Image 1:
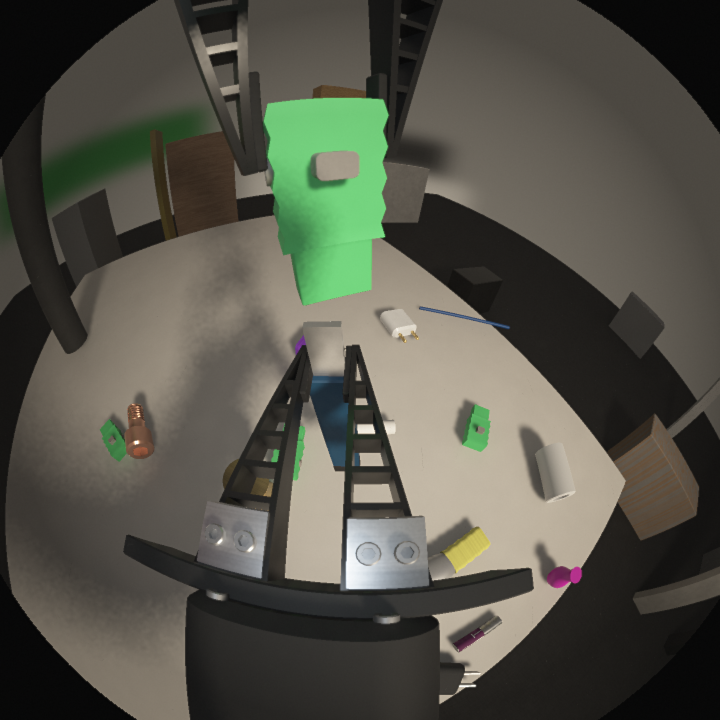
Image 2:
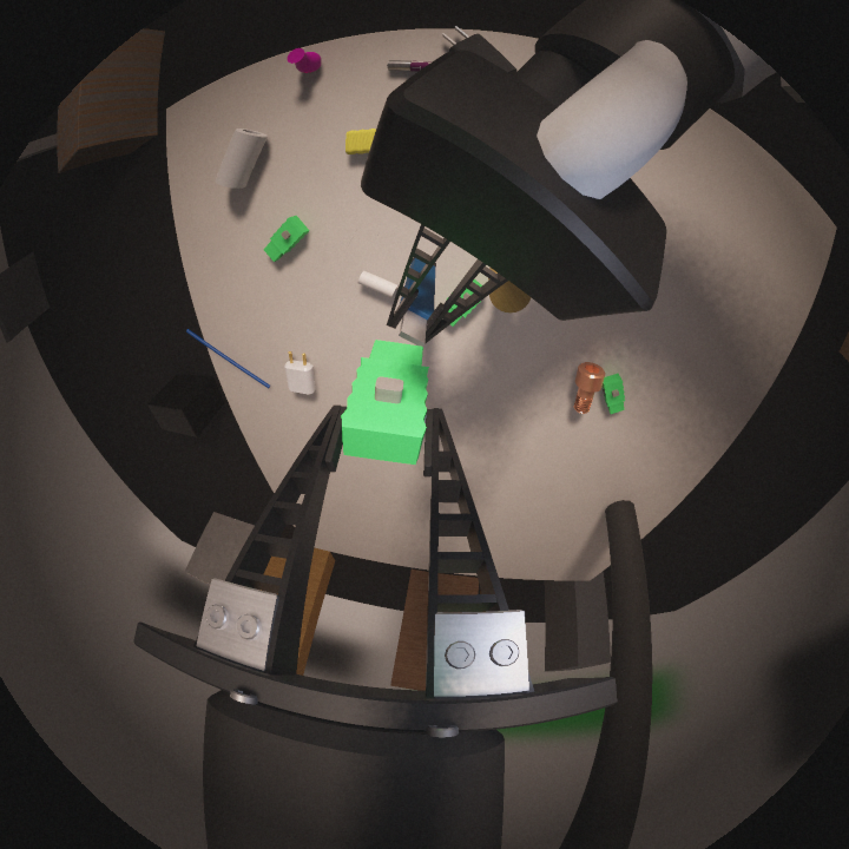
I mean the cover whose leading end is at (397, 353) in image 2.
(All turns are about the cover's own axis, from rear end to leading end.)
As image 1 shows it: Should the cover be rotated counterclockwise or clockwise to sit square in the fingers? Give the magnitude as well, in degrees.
9° counterclockwise
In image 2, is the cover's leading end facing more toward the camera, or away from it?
Away
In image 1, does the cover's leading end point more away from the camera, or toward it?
Away
